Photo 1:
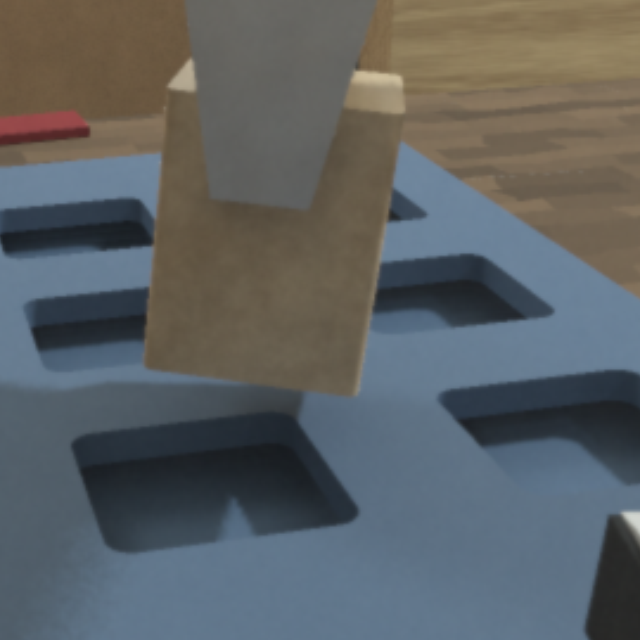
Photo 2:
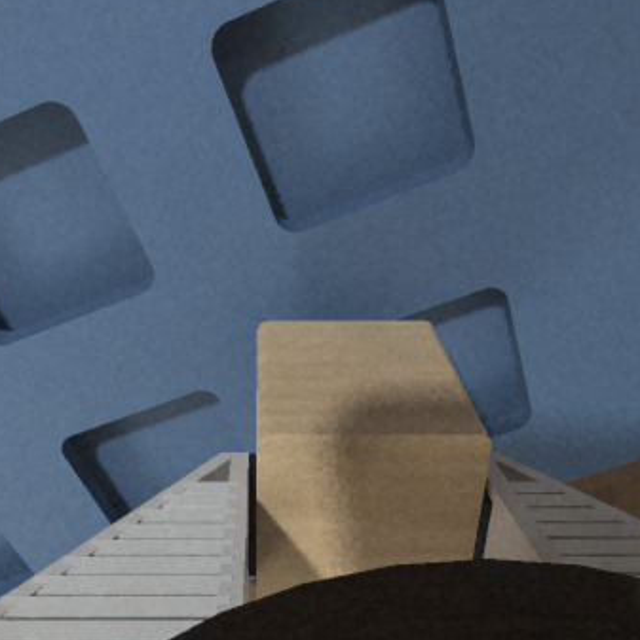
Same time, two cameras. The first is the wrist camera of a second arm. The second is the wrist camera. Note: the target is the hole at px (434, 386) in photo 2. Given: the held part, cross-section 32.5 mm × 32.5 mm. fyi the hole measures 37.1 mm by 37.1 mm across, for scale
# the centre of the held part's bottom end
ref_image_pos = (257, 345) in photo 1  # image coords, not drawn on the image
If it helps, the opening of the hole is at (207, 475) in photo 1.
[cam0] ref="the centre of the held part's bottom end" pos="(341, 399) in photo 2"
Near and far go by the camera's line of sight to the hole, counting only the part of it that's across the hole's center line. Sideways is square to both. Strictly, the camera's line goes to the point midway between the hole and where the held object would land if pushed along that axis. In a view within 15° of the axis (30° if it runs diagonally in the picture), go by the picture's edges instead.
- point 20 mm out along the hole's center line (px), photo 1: (206, 354)
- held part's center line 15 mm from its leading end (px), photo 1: (268, 255)
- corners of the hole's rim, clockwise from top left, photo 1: (67, 436), (288, 409), (367, 521), (108, 556)
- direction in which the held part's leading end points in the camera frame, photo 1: [-0.08, 0.89, 0.44]
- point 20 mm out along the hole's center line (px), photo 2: (459, 442)
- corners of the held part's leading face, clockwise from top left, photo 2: (257, 321), (435, 321), (417, 469), (258, 469)
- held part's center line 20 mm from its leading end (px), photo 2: (352, 453)
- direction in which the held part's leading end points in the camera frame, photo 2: [0.00, -0.49, 0.87]
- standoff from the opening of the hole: 12 mm
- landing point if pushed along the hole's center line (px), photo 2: (333, 367)
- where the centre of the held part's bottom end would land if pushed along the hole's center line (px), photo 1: (256, 413)
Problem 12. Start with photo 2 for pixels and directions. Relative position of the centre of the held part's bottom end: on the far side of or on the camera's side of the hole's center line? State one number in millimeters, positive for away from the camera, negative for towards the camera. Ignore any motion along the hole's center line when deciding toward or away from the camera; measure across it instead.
-13
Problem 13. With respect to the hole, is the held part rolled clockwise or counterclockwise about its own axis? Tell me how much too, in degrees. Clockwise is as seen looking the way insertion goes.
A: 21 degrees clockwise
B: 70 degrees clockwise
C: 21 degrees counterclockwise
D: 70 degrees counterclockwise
A
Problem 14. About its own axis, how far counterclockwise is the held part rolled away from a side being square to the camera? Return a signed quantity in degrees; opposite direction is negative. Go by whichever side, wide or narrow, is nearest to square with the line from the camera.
-13
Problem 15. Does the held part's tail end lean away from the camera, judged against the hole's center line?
no
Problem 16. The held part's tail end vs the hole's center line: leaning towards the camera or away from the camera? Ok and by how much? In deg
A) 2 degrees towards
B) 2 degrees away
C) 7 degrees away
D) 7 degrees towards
D
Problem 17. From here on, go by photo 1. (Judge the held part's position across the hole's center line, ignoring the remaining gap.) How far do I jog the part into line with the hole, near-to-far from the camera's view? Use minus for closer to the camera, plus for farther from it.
-21 mm
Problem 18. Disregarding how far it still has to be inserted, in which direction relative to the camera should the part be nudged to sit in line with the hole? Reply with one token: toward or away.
toward
